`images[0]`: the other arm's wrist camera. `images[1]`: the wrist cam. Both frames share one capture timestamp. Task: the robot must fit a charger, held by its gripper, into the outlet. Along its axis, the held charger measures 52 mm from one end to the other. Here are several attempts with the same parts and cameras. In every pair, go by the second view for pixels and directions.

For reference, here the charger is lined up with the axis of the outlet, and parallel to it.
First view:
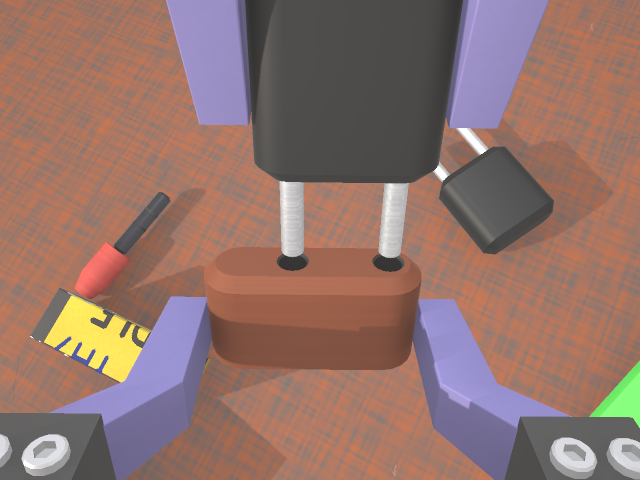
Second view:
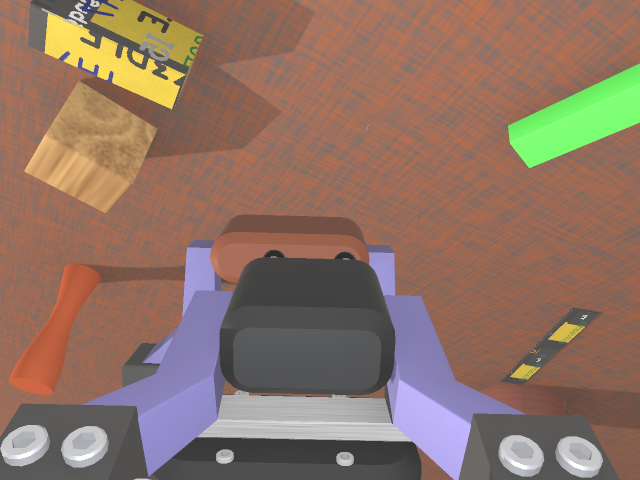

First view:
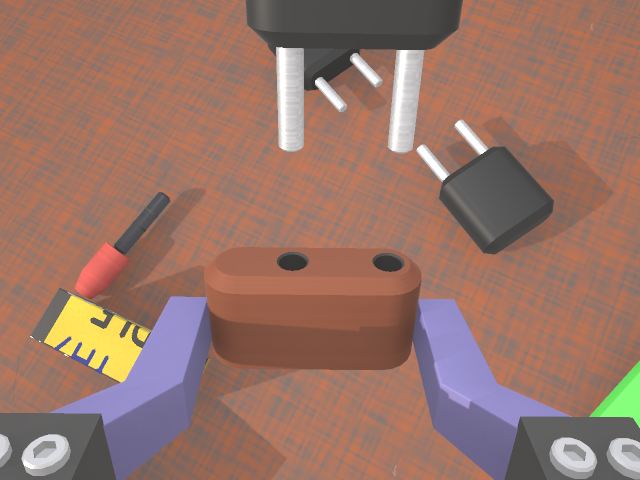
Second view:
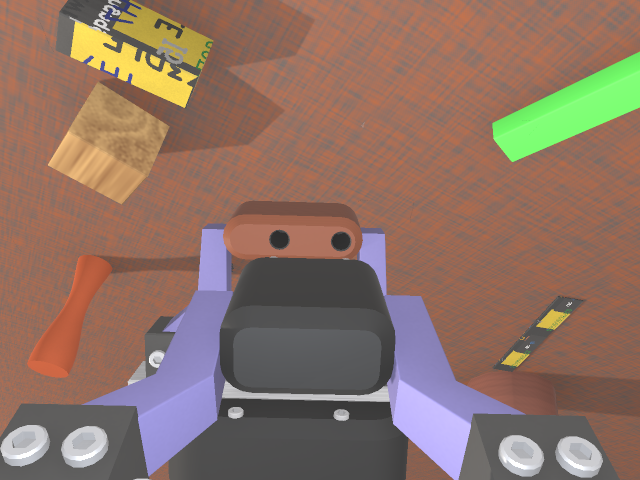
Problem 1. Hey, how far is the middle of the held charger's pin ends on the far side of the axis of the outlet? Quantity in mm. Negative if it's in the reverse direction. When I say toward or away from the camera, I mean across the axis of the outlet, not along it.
-0.3
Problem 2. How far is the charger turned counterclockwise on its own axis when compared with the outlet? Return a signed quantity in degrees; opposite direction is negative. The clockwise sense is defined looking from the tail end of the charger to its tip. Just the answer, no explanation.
0
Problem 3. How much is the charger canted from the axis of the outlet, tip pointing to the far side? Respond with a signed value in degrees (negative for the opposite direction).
0
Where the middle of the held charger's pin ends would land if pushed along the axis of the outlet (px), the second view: (310, 239)
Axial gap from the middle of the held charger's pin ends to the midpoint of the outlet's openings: 24.1 mm

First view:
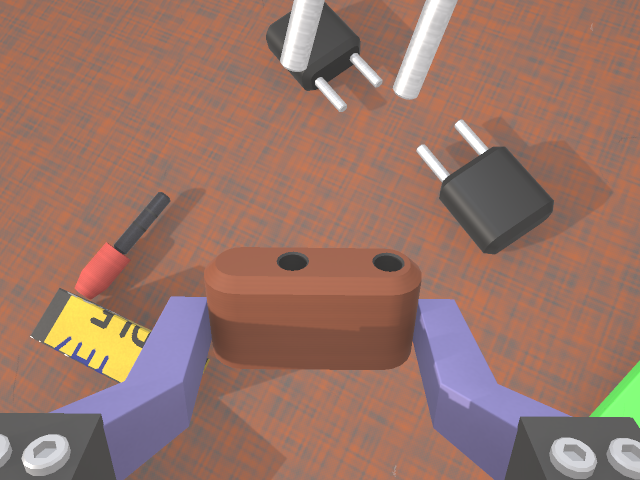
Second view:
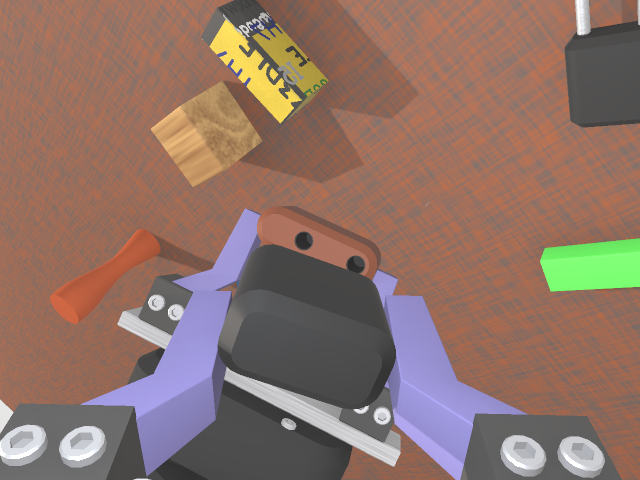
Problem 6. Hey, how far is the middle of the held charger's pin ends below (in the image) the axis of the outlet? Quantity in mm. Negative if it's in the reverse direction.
-0.4
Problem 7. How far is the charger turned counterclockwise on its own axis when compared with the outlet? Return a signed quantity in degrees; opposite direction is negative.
2
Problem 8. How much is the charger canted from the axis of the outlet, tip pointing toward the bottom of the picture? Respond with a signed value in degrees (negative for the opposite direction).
-12
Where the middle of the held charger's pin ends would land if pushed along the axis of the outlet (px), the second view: (330, 251)
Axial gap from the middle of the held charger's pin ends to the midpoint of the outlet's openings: 36.0 mm

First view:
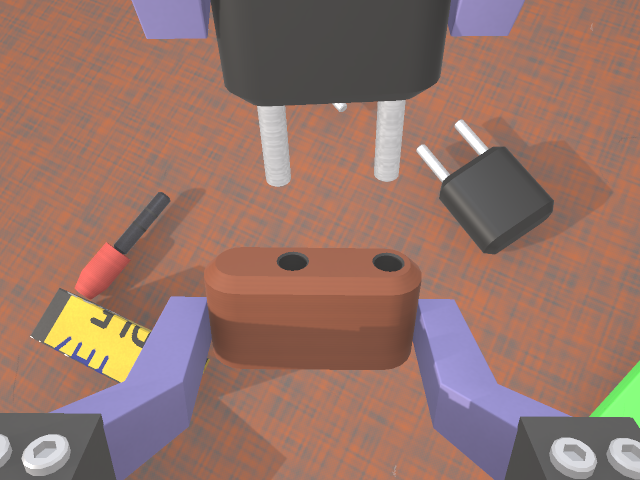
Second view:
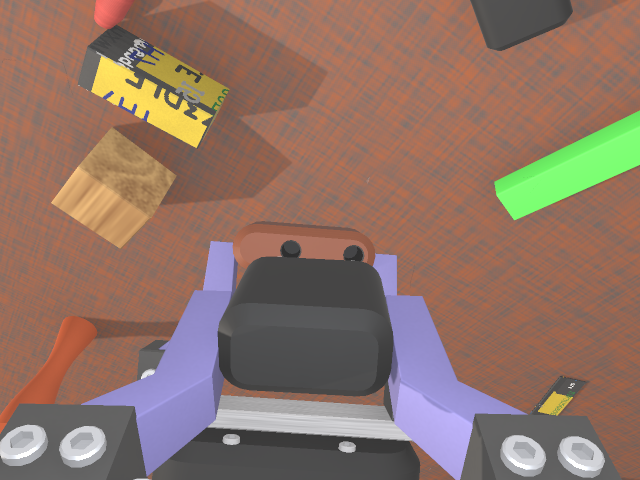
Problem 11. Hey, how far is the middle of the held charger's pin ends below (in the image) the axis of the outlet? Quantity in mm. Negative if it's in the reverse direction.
1.4
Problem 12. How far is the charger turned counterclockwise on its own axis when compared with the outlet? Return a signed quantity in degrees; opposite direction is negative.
2
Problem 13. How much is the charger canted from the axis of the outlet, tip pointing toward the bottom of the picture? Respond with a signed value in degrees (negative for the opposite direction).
-11
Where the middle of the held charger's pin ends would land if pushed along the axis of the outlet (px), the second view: (314, 257)
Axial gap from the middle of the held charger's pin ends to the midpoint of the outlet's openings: 19.3 mm

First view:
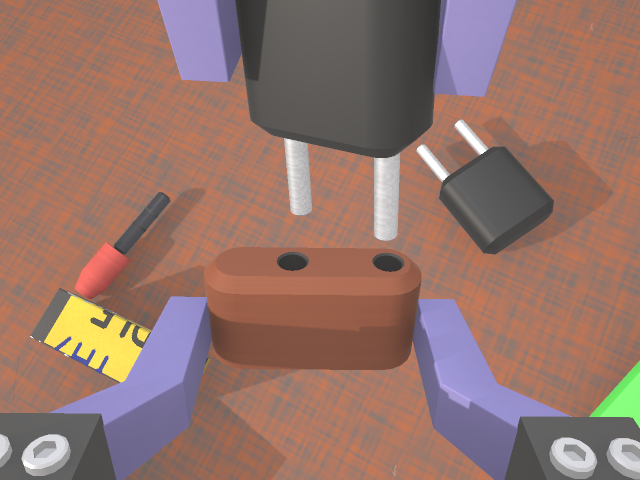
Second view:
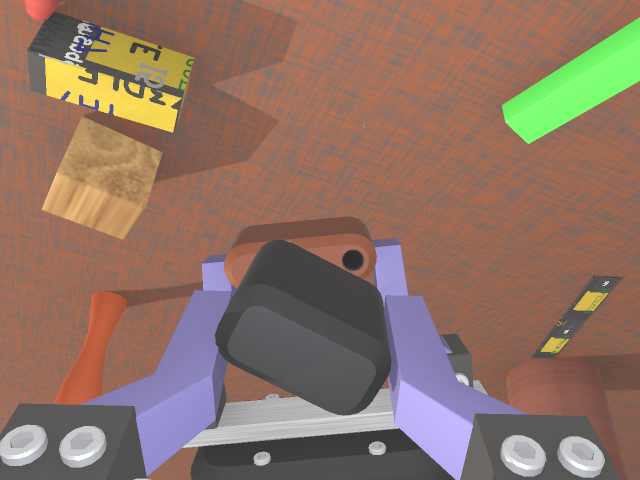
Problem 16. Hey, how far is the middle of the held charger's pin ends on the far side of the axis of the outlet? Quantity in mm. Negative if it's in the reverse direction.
-2.3
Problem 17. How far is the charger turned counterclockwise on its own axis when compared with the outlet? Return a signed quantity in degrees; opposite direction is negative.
-33
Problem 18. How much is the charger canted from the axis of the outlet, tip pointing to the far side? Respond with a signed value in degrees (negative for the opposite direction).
0
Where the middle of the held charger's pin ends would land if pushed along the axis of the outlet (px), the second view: (318, 255)
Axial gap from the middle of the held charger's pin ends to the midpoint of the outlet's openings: 7.5 mm
